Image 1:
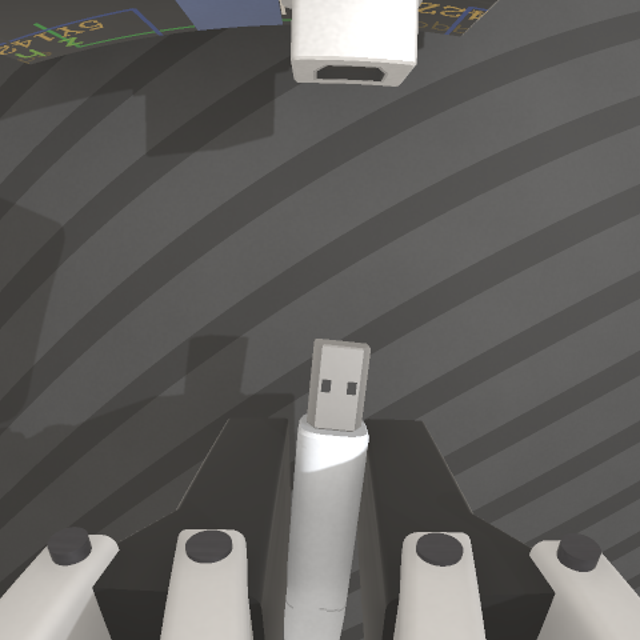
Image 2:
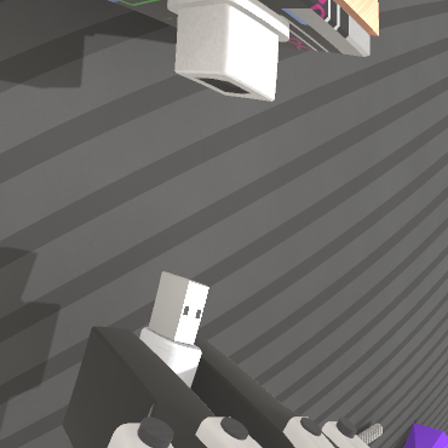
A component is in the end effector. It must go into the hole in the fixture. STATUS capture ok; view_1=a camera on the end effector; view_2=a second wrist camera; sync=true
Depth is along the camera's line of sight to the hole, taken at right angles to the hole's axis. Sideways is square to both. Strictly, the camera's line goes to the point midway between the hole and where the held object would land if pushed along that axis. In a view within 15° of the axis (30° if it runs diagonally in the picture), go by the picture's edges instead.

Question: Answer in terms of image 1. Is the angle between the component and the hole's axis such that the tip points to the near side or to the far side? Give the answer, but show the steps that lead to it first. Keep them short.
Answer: Tip at [342, 343]
30 mm back along its center line: [322, 532]
If it were straight, that would be at [337, 518]
The difference has a component of 17.3 px to the near side
At about 3.55 px/mm, that's 17.3 / 3.55 = 4.9 mm
Its rear end leans asin(4.9 / 30) = 9° that way, so its tip points to the far side
Final answer: far side
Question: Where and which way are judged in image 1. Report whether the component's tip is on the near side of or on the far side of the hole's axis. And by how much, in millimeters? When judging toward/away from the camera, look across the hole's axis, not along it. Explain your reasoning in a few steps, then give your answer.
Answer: Image 1: tip at [342, 343], hole at [350, 73]
Image 2: tip at [187, 279], hole at [224, 85]
Let g be the gap along the axis, d the offset away from image 1's camera, and s the offset to the right in image 1
s ≈ -0.1 mm
In image 1 it looks 37.0 mm out along the axis: 0.97 g + 0.25 d = 37.0
In image 2 it looks -0.1 mm across the axis (right is positive): -0.66 d + 0.75 s = -0.1
Solving: g = 38.1 mm, d = 0.0 mm
Final answer: 0.0 mm
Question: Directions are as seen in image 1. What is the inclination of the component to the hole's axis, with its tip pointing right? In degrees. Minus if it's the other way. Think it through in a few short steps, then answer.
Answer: Tip at [342, 343]
30 mm back along its center line: [322, 532]
If it were straight, that would be at [337, 518]
The difference has a component of 14.5 px left
At about 6.08 px/mm, that's 14.5 / 6.08 = 2.4 mm
Its rear end leans asin(2.4 / 30) = 5° that way, so its tip points right
Final answer: +5
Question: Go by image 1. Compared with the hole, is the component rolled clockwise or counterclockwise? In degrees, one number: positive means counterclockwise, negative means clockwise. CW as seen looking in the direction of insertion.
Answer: +2
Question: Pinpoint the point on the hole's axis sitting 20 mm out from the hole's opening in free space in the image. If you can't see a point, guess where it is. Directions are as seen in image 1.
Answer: [346, 215]
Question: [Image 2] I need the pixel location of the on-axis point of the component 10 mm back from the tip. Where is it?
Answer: [175, 328]
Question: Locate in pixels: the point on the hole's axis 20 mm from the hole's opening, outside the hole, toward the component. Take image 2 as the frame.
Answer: [209, 188]
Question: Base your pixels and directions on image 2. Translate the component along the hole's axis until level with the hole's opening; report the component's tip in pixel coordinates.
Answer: [224, 85]
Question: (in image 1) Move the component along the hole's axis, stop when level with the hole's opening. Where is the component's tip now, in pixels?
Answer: [350, 73]
